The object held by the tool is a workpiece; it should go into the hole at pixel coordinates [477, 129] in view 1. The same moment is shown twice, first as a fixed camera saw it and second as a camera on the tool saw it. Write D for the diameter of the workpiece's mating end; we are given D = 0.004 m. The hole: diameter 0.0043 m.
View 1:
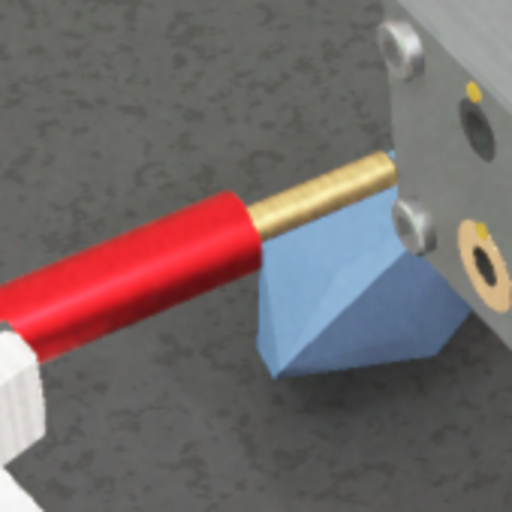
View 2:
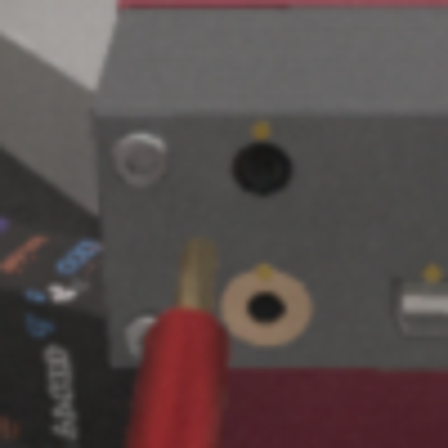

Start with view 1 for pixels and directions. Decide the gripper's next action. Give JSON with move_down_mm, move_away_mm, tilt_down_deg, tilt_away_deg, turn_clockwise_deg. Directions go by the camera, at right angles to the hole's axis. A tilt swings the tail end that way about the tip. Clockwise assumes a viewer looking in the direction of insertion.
{"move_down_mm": -0.1, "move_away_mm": -9.4, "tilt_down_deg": 0, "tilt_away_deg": 0, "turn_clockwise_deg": 0}
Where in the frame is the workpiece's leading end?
(391, 167)
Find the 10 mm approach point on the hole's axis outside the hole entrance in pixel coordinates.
(394, 165)
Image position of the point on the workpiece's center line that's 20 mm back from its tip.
(225, 237)
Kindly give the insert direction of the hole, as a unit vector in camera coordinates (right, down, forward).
[0.82, -0.42, 0.38]
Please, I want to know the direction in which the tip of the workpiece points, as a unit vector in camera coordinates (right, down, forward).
[0.82, -0.42, 0.39]
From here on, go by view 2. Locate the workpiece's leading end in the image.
(200, 250)
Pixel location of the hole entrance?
(262, 169)
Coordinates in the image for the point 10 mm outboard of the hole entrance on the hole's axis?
(258, 214)
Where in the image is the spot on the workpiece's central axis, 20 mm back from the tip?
(185, 355)
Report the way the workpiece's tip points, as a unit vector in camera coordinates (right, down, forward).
[0.03, -0.46, 0.89]
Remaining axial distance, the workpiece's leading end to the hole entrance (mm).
7 mm
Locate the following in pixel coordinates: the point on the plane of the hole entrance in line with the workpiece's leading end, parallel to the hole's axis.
(204, 219)
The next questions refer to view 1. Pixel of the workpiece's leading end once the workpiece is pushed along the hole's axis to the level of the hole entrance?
(446, 144)
